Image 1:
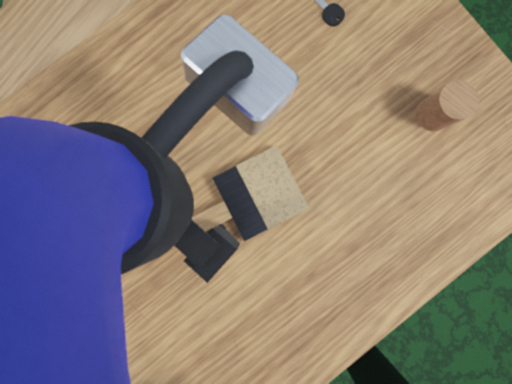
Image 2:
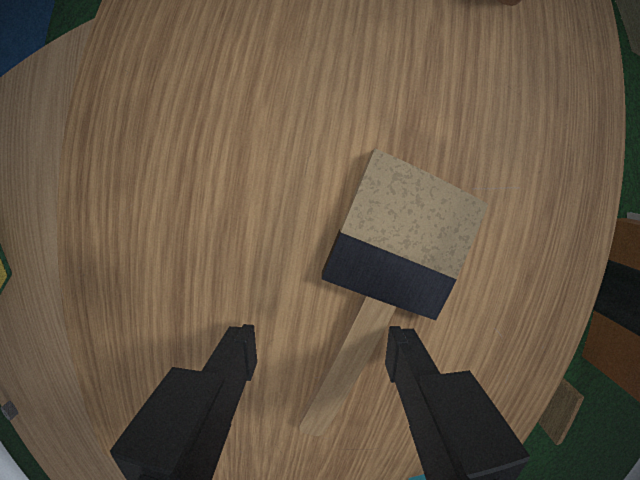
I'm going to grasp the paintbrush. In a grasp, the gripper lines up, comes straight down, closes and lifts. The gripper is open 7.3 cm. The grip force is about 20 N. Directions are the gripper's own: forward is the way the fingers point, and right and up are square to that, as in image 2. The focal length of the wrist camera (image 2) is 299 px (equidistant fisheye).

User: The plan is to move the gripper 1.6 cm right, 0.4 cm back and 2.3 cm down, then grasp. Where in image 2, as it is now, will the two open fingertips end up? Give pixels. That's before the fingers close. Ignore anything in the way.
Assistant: (284, 382) and (409, 380)

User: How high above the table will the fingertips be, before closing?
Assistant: 1.9 cm

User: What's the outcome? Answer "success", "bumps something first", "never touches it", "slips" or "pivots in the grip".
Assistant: never touches it

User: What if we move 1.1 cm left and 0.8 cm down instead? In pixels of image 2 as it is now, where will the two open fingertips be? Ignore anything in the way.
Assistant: (238, 354) and (365, 358)

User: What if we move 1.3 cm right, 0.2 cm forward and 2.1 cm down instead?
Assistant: (280, 373) and (403, 372)

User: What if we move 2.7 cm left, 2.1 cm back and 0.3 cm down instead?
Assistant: (199, 364) and (340, 373)
